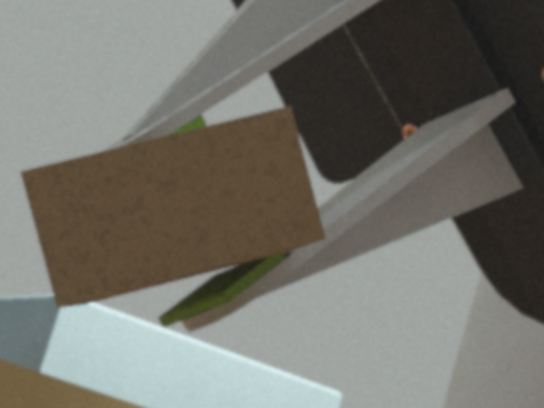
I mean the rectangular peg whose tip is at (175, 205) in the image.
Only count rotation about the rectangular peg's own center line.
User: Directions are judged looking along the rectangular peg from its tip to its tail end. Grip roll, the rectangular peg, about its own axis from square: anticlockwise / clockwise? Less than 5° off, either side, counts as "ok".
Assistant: Clockwise
